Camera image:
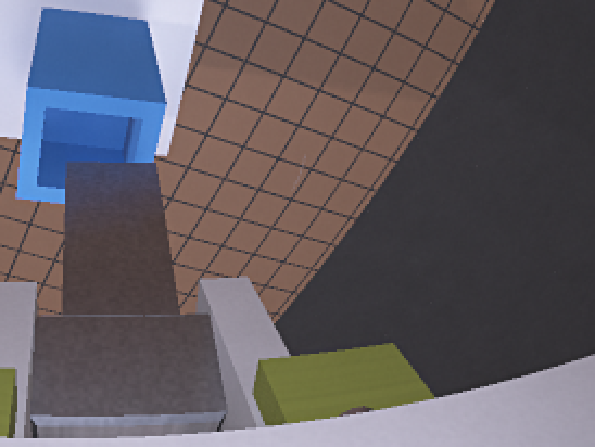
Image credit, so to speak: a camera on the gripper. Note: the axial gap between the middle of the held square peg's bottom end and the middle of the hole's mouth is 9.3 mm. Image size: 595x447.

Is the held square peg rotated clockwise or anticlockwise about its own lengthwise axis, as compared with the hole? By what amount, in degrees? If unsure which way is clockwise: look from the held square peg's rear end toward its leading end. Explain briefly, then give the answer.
Across its leading end, its midline runs from (66, 196) to (152, 196)
Matched to the hole, that would run from (66, 192) to (151, 200)
So it's rolled about 7° anticlockwise
So: 7° anticlockwise

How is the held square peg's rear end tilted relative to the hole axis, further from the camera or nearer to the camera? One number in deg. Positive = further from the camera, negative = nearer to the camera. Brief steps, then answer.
If it were straight, the held square peg would be seen about 38° from end-on
It's seen about 40° from end-on
Its rear end leans 40 - 38 = 2° further from the camera, so its leading end points nearer to the camera
So: 2

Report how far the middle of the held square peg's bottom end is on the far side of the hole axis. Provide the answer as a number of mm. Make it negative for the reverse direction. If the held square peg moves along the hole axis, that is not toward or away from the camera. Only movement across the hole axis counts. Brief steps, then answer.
Leading end at (109, 196), hole at (87, 153)
Gap along the axis ≈ 9.3 mm
Pushed straight in, it lands at (108, 171)
Its miss has a component of 18.0 px further from the camera
Scale that way ≈ 3.65 px/mm
Offset = 18.0 / 3.65 = 4.9 mm
So: 4.9

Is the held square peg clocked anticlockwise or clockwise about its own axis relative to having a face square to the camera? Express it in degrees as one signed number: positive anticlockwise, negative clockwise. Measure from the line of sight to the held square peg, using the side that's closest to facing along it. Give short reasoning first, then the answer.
Across its leading end, its midline runs from (66, 196) to (152, 196)
Square to the camera, that would run from (66, 199) to (152, 193)
So it's rolled about 5° clockwise
So: -5

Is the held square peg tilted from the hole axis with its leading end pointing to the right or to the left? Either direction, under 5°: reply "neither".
neither

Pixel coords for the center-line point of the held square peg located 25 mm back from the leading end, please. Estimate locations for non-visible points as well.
(114, 283)

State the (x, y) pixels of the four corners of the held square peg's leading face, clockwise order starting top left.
(66, 162), (156, 162), (149, 227), (66, 227)

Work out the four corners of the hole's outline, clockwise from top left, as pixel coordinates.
(45, 107), (143, 119), (126, 195), (36, 185)

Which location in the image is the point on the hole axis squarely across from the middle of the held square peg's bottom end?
(87, 178)
